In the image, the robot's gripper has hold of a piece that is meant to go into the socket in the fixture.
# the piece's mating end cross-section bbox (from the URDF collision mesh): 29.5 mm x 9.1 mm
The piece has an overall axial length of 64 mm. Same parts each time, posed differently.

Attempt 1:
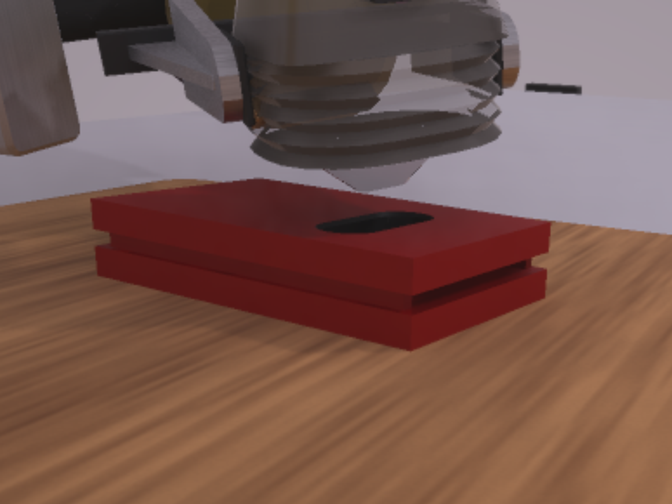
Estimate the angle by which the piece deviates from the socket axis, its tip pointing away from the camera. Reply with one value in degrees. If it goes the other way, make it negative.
8

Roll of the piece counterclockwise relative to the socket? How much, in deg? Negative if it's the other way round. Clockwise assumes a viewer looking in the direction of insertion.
-28

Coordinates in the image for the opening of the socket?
(376, 221)

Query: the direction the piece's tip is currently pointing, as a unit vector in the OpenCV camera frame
[0.04, 0.87, 0.49]

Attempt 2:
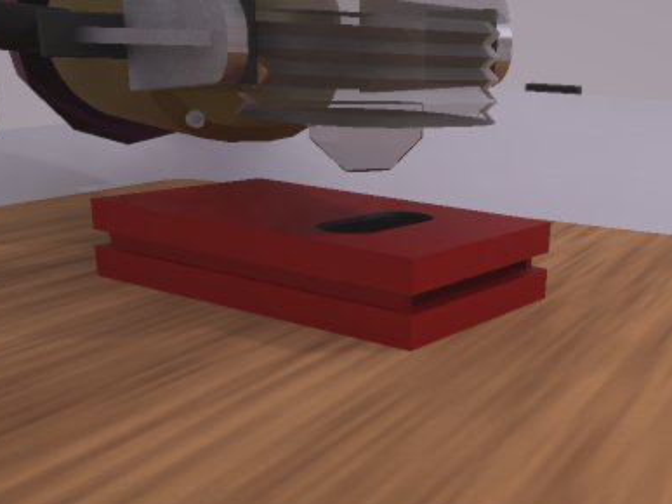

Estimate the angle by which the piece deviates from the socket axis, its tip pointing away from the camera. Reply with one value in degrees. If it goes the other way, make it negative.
0

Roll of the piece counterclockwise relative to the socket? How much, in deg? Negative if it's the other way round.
-14

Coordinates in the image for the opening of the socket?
(376, 221)

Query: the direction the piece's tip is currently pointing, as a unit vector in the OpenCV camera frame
[-0.05, 0.93, 0.36]

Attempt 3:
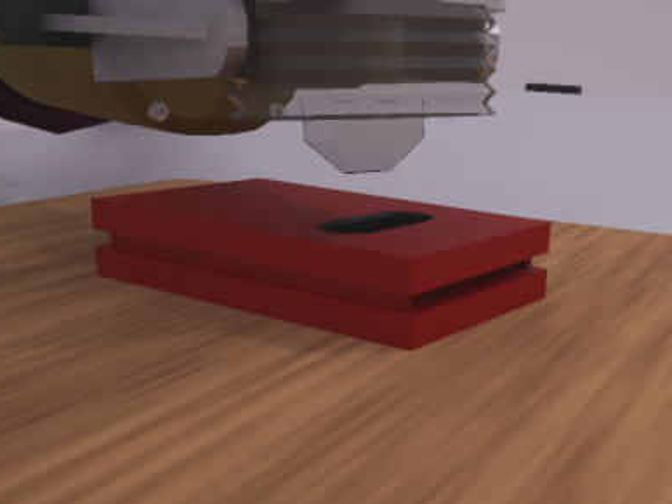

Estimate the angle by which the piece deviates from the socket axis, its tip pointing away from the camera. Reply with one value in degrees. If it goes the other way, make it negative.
-3

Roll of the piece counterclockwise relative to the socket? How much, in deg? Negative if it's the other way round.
-18

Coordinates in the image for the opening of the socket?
(376, 221)

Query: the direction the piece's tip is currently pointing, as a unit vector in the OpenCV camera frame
[0.01, 0.95, 0.32]

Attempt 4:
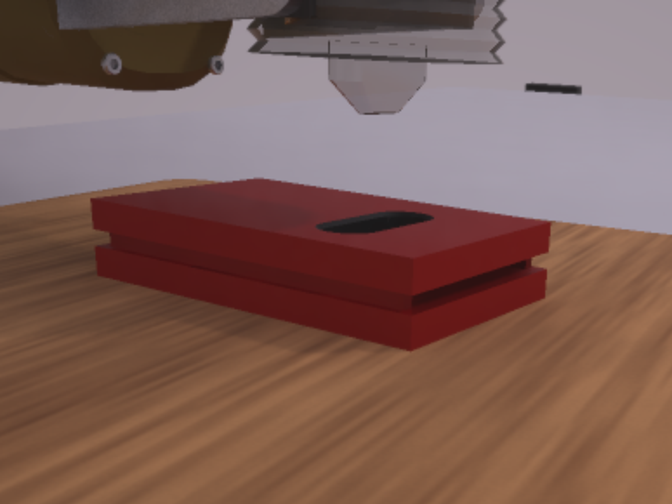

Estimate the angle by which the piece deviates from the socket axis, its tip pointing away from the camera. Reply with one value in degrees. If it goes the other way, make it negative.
0

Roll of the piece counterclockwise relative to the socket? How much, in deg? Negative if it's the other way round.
0

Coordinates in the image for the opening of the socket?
(376, 221)

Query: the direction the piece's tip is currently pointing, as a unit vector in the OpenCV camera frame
[-0.05, 0.93, 0.36]

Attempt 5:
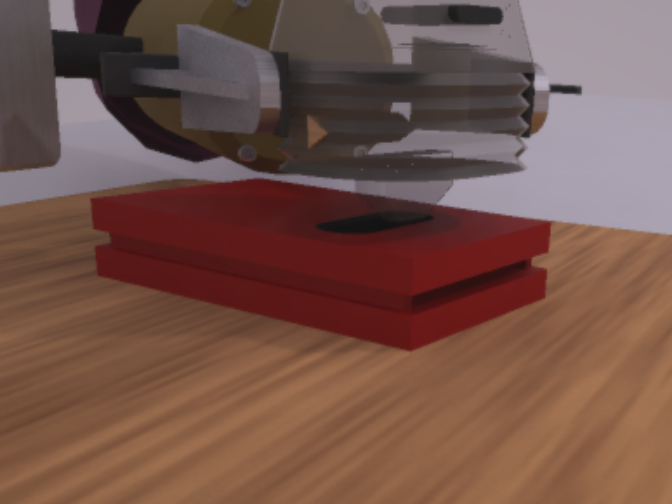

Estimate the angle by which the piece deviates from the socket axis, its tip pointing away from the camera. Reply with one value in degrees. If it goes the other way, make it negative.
-1

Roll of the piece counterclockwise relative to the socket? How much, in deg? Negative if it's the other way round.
-6

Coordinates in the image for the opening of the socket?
(376, 221)

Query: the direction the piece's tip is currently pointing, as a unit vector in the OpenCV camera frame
[-0.01, 0.94, 0.34]

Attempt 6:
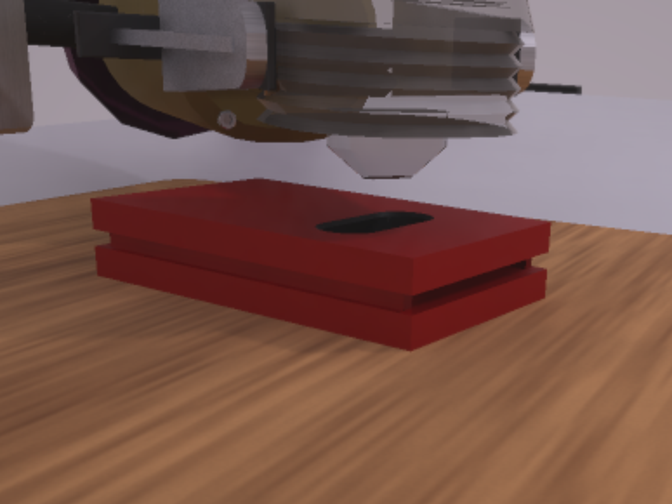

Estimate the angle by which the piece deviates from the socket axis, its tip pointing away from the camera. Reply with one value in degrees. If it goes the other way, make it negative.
1

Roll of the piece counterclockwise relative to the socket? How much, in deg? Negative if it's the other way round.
-25

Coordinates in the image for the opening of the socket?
(376, 221)

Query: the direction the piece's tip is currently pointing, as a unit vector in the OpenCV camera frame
[-0.06, 0.93, 0.37]

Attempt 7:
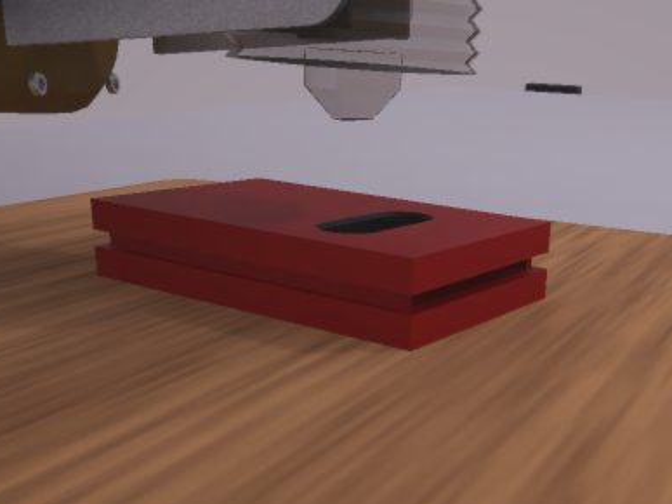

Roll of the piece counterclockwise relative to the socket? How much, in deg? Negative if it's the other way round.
0

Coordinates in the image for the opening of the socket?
(376, 221)

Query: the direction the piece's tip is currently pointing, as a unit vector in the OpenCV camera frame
[-0.07, 0.93, 0.36]
